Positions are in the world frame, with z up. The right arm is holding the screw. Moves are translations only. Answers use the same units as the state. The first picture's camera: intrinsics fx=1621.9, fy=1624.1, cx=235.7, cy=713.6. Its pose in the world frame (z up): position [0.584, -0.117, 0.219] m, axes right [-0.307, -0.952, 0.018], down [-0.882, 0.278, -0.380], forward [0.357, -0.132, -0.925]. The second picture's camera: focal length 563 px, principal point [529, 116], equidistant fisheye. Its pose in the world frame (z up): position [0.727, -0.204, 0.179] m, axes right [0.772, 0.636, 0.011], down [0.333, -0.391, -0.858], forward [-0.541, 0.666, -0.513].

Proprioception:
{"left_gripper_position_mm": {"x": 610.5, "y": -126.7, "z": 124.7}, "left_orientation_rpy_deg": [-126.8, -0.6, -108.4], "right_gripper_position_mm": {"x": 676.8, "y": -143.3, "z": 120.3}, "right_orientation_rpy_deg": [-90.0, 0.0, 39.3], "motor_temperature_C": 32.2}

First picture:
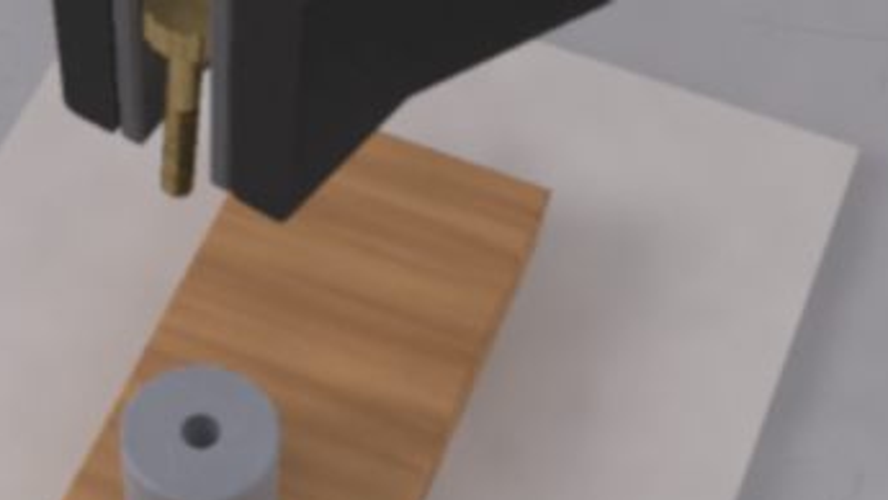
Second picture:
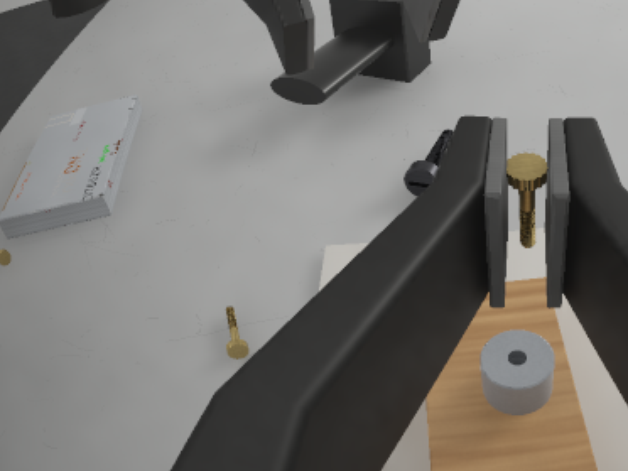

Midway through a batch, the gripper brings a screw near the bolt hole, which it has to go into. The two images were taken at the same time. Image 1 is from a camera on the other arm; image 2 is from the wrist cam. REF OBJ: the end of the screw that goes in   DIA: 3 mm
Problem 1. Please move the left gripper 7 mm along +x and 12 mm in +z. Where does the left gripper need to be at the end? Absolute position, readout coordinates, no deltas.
{"x": 617.5, "y": -126.7, "z": 136.7}

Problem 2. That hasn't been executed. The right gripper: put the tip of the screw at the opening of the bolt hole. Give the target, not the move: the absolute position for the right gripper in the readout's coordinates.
{"x": 675.3, "y": -144.9, "z": 82.2}

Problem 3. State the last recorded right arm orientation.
[-90.0, 0.0, 39.3]
